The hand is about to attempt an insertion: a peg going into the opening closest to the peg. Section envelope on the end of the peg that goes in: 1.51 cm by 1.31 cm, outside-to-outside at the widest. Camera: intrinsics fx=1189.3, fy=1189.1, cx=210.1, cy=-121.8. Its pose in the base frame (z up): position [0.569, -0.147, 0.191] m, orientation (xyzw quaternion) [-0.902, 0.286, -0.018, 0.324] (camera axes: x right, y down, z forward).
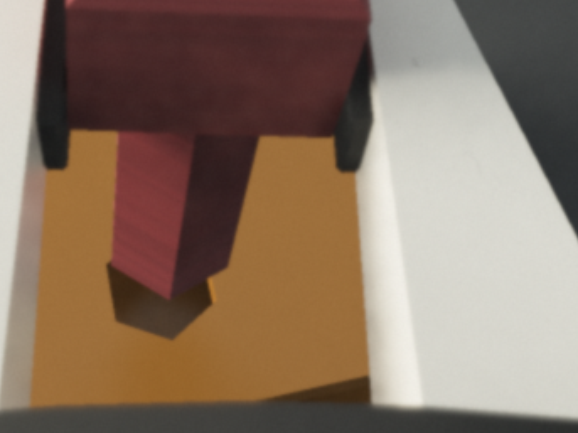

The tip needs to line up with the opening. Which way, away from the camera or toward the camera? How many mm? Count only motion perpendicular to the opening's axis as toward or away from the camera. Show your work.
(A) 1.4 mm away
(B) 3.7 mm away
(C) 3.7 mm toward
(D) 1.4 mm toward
Tip at (170, 234), opening at (160, 282)
Gap along the axis ≈ 24.7 mm
Pushed straight in, it lands at (168, 310)
Its miss has a component of 28.4 px toward the camera
Scale that way ≈ 7.58 px/mm
Offset = 28.4 / 7.58 = 3.7 mm
So: B
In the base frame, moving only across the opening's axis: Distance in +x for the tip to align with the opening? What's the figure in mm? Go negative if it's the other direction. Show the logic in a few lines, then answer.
Move right ≈ -1.1 mm, along [0.84, -0.51, -0.19]
Move away from the camera ≈ 3.8 mm, along [0.52, 0.85, -0.04]
x: -1.1 × 0.84 + 3.8 × 0.52 = 1.1 mm
So: 1.1
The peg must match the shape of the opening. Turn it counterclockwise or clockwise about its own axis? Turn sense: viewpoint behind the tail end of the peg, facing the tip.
Counterclockwise
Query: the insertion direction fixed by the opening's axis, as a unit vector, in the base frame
[-0.18, 0.06, -0.98]
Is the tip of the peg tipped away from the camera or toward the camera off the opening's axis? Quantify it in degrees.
0°
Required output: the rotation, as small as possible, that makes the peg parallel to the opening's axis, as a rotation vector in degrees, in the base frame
[-1, -3, 0]
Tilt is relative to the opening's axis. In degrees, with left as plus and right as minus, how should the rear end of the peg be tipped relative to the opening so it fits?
+3°
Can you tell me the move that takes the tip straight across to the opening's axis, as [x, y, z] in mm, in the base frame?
[1.0, 3.8, 0.1]
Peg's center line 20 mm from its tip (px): (181, 153)
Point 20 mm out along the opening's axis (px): (161, 219)
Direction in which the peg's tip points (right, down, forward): [-0.08, 0.64, 0.76]
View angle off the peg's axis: 23°
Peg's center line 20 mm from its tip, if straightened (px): (171, 154)
